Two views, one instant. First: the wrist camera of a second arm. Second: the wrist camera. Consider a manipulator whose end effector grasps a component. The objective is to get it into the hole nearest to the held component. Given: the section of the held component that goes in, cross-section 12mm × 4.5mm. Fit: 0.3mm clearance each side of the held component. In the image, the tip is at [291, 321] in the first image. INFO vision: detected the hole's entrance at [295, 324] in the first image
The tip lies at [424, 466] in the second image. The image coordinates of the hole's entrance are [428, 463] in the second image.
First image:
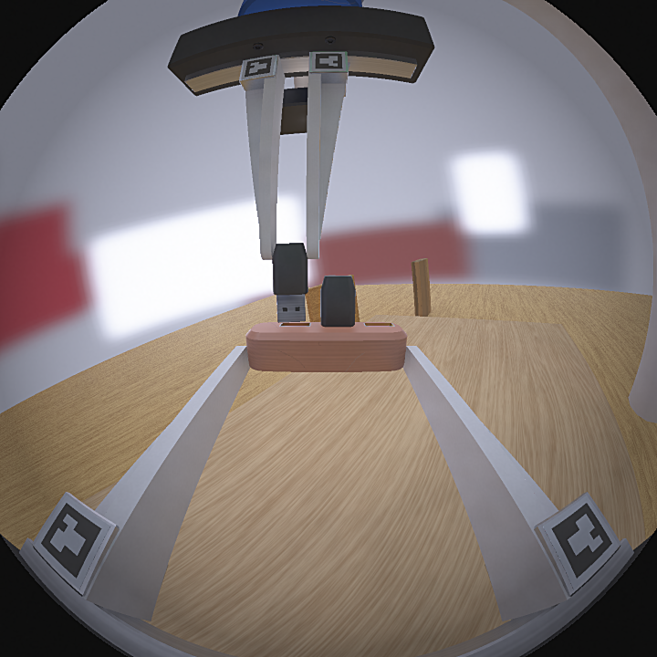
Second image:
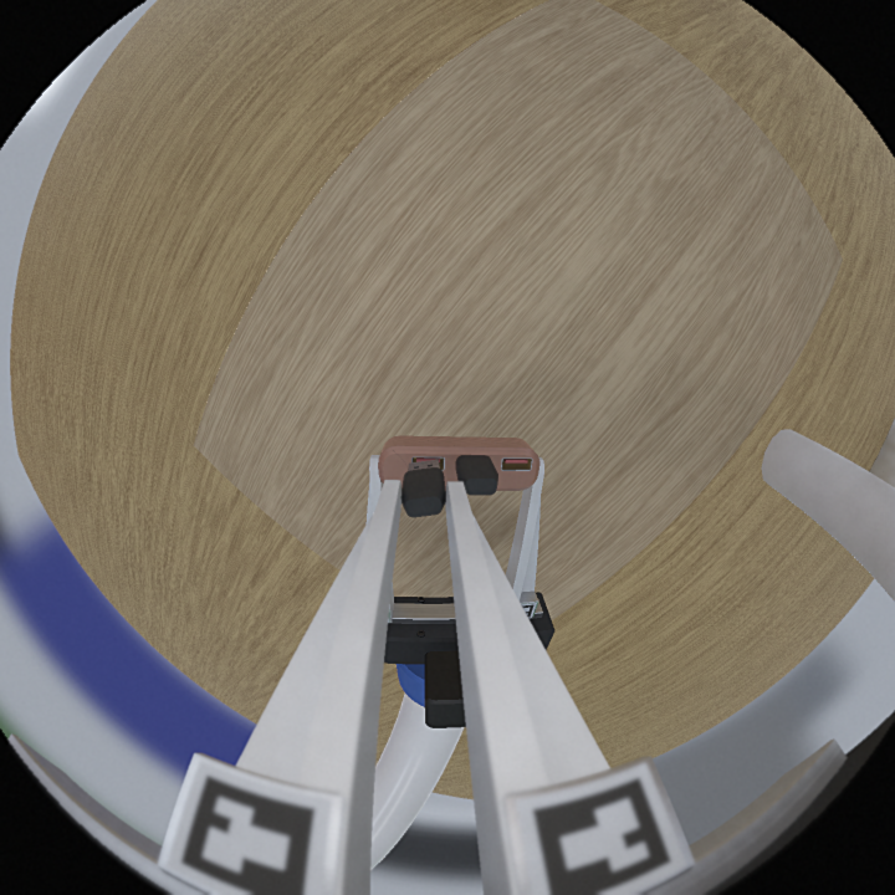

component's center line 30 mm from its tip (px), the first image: [289, 250]
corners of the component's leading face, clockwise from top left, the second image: [408, 463], [438, 458], [440, 469], [410, 473]
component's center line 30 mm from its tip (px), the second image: [423, 502]
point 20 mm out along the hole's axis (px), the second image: [428, 485]
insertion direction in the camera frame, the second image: [-0.05, -0.31, 0.95]
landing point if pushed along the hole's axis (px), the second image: [424, 464]
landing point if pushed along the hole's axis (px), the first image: [291, 325]

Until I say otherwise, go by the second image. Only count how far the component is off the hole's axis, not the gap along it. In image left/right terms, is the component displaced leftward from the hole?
Yes

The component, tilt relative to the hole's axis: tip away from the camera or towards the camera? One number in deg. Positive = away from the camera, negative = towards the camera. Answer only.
0

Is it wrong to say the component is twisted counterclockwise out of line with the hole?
No

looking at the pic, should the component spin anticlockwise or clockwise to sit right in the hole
clockwise

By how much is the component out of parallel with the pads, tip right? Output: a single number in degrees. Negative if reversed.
0

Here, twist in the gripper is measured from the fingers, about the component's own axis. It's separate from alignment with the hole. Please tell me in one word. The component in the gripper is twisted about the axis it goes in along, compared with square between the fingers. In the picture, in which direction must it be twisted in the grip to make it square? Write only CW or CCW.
CW

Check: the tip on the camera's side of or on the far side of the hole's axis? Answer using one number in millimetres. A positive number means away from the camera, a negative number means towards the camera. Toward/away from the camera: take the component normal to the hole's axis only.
0.3

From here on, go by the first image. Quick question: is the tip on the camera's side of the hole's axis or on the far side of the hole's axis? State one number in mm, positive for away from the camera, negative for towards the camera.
-0.1
